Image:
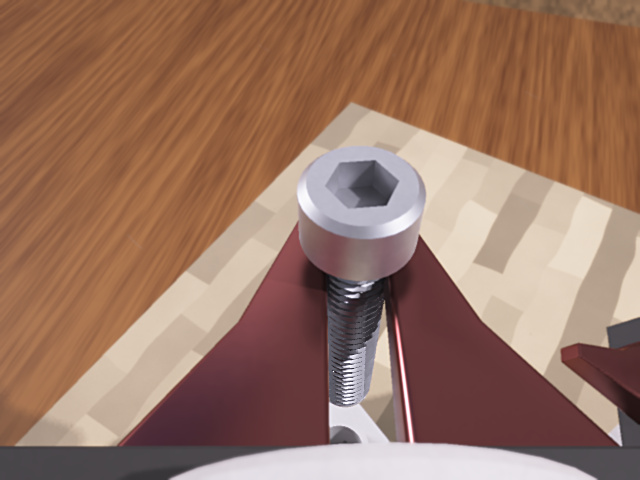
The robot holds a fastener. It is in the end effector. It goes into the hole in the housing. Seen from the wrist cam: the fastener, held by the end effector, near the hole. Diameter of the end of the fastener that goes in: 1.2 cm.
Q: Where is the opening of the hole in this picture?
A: [339, 448]
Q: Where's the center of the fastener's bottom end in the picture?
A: [344, 384]
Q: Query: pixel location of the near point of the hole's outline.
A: [337, 472]
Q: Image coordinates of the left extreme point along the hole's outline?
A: [316, 445]
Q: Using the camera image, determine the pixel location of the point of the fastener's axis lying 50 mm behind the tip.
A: [356, 248]
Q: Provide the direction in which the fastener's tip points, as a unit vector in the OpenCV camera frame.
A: [0.00, 0.64, 0.77]
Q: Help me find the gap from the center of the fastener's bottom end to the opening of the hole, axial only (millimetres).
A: 40.6 mm
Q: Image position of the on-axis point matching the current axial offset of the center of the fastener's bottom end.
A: [345, 385]
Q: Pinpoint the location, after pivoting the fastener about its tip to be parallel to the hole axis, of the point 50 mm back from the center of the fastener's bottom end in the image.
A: [356, 247]
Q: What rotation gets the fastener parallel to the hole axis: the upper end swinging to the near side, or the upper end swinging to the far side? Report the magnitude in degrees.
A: 0°
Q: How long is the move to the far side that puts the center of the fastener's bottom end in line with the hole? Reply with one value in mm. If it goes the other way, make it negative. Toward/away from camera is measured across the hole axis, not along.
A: -0.3
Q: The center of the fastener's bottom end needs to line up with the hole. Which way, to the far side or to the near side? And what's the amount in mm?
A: Near side, 0.3 mm
